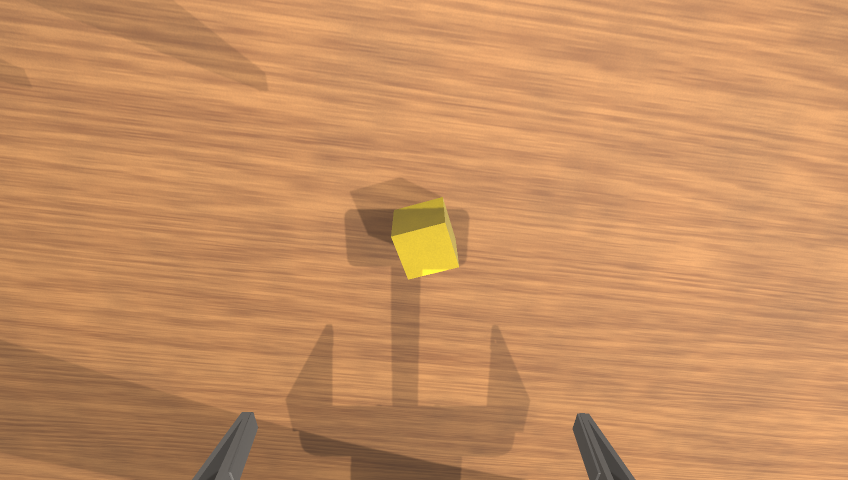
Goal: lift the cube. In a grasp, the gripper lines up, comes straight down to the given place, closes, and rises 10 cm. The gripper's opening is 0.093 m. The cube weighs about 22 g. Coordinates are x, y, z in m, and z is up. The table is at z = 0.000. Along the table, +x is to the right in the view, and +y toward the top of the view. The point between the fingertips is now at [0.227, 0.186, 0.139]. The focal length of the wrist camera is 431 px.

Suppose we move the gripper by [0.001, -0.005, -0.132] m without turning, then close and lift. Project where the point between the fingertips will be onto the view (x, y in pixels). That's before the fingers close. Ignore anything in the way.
[420, 216]

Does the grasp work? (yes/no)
yes
